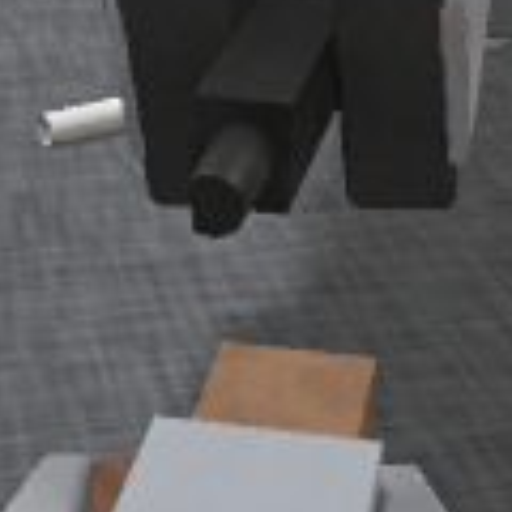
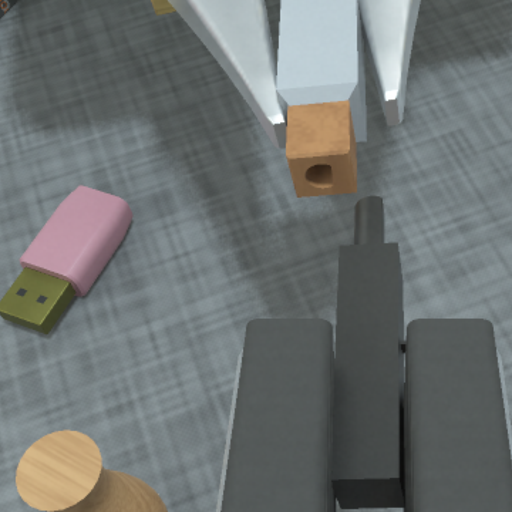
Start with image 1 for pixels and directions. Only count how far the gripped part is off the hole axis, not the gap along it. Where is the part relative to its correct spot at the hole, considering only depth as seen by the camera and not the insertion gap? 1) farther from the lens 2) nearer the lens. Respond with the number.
2
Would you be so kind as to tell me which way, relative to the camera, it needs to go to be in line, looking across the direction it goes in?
Away from the camera
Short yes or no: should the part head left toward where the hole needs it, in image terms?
No
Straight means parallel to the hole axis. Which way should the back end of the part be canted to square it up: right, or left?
It should be canted left.
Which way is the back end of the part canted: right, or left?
It's canted right.
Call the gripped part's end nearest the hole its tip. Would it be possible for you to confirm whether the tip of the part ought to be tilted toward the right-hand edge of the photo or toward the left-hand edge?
It ought to be tilted toward the right-hand edge.
